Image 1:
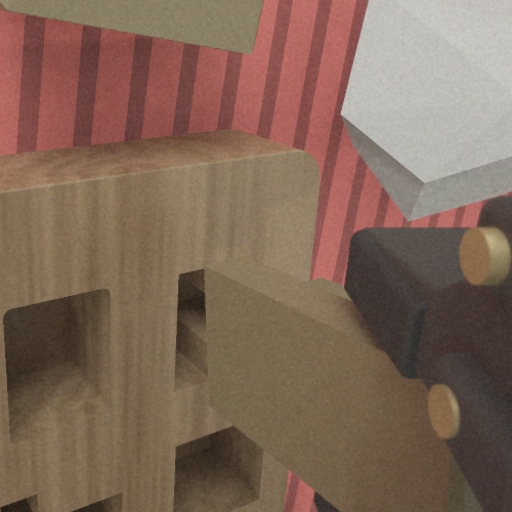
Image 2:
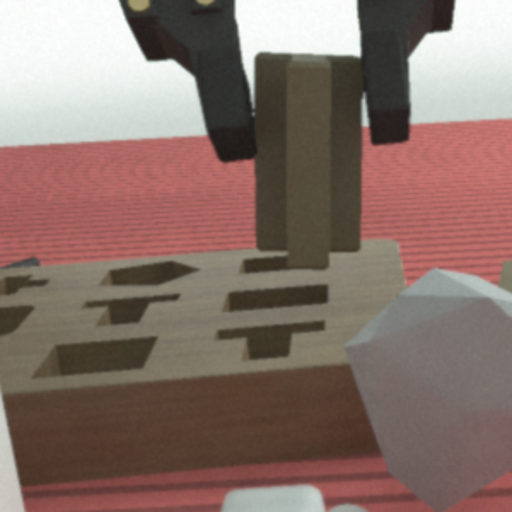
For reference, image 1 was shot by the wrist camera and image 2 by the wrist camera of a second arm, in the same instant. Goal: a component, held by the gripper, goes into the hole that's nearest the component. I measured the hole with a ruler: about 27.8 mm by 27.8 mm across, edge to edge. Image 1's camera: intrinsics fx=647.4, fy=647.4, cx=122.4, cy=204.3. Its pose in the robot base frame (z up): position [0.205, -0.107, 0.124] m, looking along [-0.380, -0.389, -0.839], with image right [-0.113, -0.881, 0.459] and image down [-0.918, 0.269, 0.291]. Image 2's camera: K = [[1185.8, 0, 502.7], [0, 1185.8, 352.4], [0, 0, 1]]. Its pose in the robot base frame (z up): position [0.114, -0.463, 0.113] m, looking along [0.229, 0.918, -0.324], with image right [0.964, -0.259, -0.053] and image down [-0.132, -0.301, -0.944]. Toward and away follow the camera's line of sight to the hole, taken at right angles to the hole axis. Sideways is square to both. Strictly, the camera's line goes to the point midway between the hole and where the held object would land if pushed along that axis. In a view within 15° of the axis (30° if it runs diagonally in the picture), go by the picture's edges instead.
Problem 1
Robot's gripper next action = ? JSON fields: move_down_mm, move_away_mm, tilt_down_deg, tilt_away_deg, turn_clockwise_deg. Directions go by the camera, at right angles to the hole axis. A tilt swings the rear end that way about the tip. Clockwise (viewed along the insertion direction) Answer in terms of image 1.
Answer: {"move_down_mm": 4.3, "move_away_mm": 13.1, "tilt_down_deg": 5, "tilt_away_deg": 4, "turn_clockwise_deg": 1}
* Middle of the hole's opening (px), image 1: (230, 320)
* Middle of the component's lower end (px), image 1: (262, 316)
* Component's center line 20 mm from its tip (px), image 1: (345, 360)
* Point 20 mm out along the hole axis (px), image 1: (293, 366)
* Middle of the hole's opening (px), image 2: (268, 341)
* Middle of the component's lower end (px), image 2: (308, 258)
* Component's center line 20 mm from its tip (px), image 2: (308, 178)
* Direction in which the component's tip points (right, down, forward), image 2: [-0.05, 0.95, 0.31]
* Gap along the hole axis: 19 mm
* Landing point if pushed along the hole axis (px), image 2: (316, 328)
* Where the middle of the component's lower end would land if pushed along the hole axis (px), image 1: (205, 277)
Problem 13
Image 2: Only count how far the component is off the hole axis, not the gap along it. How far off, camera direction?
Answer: 6 mm too far from the camera.
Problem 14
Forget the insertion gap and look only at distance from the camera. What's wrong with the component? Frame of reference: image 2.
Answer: Too far from the camera.
